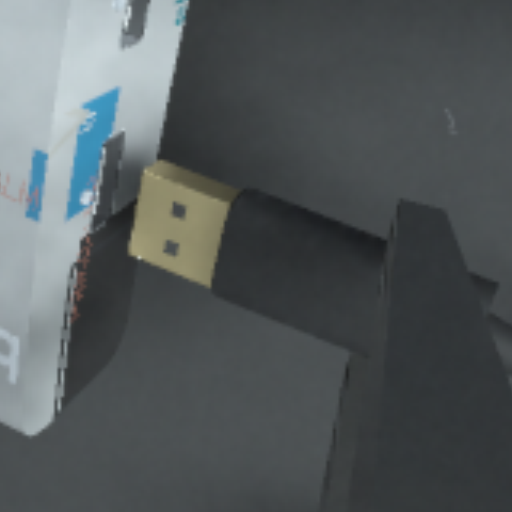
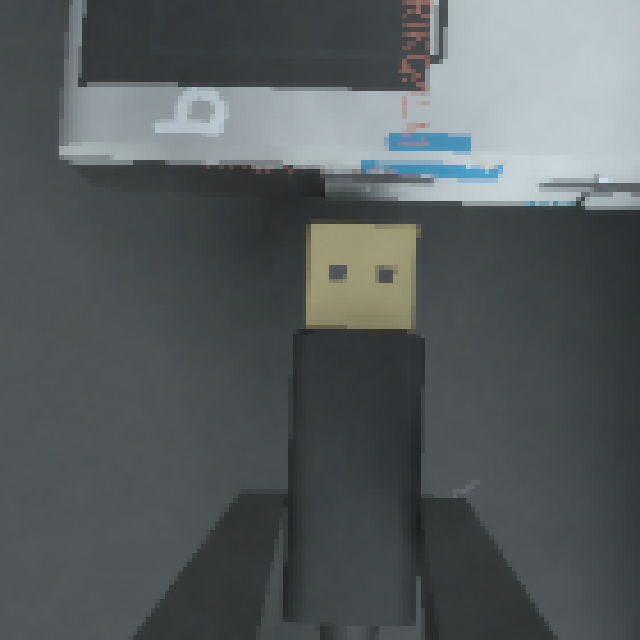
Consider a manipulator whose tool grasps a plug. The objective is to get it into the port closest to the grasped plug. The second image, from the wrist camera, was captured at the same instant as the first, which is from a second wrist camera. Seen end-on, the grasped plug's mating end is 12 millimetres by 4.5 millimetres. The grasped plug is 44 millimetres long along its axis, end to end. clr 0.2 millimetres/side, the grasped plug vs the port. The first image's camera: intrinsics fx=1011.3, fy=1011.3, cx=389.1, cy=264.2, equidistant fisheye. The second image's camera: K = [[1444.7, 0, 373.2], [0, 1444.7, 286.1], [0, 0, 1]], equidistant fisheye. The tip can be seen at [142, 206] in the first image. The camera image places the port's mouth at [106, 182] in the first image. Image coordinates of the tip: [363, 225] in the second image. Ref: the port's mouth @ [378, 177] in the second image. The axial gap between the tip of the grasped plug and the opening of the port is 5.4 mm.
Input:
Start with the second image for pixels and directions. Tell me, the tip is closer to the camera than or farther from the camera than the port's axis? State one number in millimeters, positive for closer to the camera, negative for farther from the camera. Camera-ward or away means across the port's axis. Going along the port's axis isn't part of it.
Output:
0
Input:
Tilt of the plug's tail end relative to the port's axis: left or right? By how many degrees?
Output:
0°
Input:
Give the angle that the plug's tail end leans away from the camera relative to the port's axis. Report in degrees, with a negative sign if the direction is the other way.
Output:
1
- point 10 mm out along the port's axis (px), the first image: [175, 210]
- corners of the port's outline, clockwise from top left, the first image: [103, 143], [124, 131], [109, 217], [90, 231]
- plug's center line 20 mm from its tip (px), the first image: [288, 264]
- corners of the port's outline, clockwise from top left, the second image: [322, 171], [434, 175], [431, 183], [323, 180]
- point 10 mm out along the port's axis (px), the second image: [375, 265]
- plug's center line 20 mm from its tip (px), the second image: [356, 403]
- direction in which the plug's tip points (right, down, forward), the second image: [0.04, -0.99, 0.10]
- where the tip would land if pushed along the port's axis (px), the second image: [364, 177]
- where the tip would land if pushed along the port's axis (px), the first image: [106, 191]
